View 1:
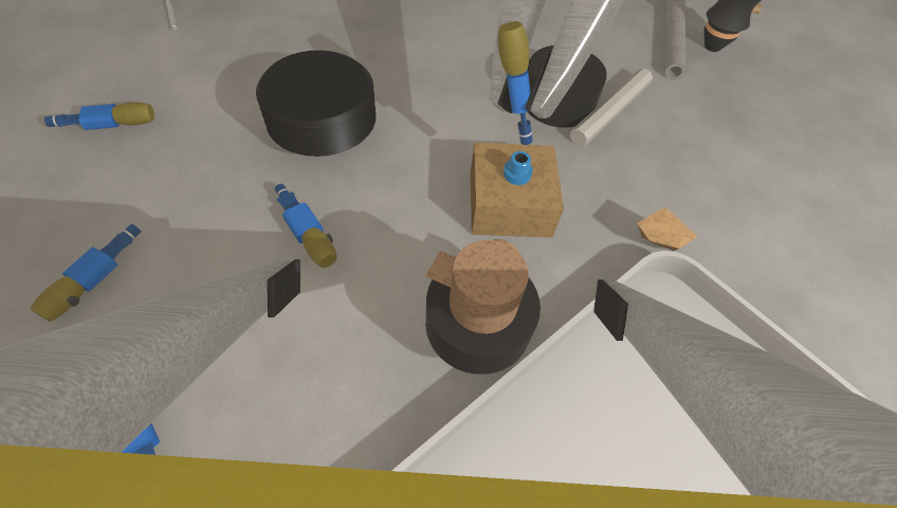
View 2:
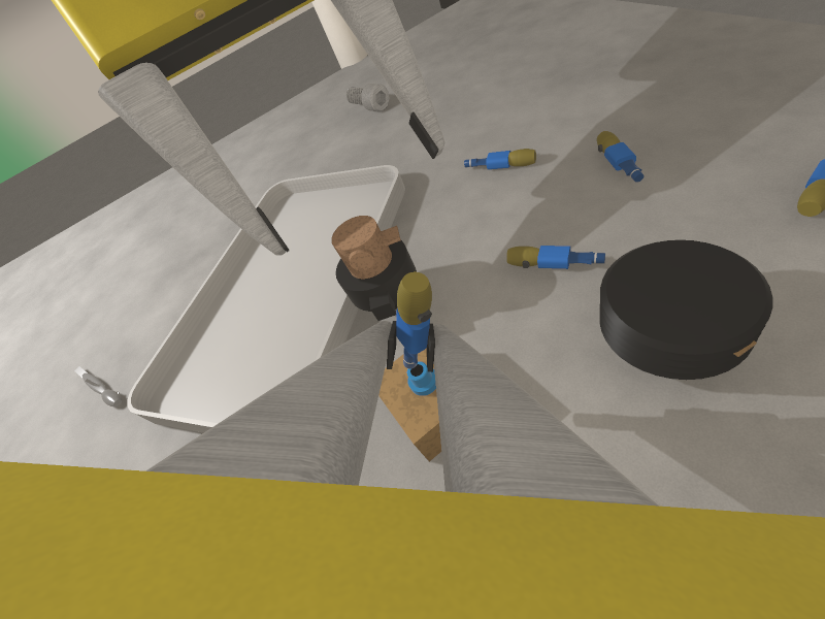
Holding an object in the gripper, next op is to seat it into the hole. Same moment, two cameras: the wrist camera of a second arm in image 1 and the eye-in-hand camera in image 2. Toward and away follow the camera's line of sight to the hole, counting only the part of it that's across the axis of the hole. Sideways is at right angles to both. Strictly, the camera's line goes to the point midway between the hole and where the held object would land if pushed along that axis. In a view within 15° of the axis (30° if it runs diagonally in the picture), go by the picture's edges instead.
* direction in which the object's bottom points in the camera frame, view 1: [0.22, 0.71, 0.67]
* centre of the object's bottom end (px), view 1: (526, 141)
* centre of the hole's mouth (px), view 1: (521, 158)
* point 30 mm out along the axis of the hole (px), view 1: (534, 105)
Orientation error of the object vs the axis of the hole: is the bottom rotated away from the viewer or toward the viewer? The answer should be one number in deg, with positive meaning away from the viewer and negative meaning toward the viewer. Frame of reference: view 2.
11.4
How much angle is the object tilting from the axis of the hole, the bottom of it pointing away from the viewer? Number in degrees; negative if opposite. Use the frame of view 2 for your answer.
11.4
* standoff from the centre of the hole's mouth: 9.0 mm
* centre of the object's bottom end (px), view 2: (410, 363)
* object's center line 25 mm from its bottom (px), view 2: (412, 328)
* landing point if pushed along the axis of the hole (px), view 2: (416, 373)
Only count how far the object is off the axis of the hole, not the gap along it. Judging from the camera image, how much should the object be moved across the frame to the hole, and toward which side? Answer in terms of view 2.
0.8 mm toward the right
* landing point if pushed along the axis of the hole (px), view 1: (523, 155)
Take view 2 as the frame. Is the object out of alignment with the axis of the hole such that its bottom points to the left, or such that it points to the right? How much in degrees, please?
17.5° left
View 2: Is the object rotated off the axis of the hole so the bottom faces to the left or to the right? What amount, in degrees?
17.5° left
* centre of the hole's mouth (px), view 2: (416, 370)
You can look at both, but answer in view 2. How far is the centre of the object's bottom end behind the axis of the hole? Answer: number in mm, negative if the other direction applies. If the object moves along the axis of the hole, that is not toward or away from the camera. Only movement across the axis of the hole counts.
-1.5
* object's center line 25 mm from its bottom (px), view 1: (519, 89)
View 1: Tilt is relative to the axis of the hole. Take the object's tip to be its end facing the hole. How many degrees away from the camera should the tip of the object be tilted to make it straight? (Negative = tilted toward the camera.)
8.9°
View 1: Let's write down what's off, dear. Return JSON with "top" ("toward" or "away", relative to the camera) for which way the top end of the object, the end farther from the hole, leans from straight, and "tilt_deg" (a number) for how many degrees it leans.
{"top": "away", "tilt_deg": 8.9}
